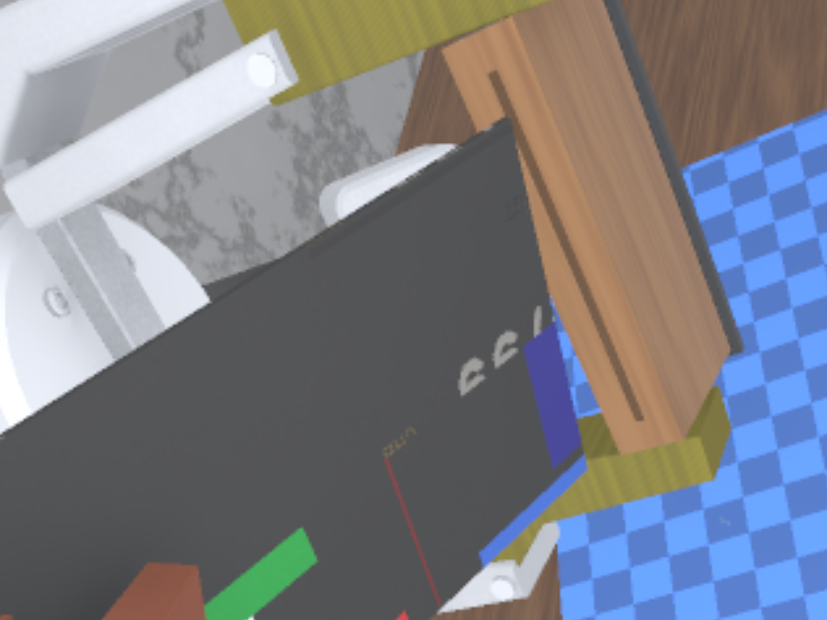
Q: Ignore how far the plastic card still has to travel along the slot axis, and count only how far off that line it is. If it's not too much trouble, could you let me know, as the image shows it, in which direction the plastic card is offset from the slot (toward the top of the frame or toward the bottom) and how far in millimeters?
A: Toward the bottom of the frame, 2.4 mm
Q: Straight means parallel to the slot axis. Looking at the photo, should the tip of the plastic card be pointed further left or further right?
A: It should be pointed further left.
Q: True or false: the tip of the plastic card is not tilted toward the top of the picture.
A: False
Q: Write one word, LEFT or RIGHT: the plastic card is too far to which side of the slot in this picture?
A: RIGHT
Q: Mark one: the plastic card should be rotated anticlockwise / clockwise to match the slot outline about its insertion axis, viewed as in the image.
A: anticlockwise
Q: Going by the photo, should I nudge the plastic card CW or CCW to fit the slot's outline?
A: Nudge it 17° CCW.
